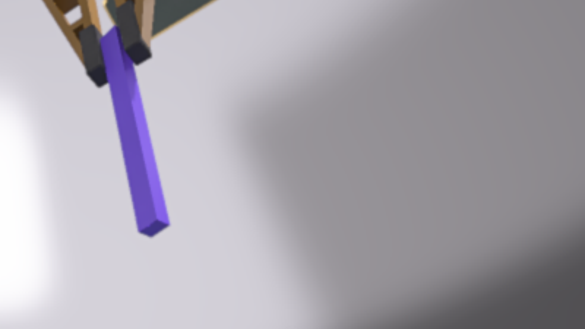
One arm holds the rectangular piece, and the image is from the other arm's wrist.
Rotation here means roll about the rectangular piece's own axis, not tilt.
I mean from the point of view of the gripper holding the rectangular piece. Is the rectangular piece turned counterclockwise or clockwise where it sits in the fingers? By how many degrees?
16.0° clockwise
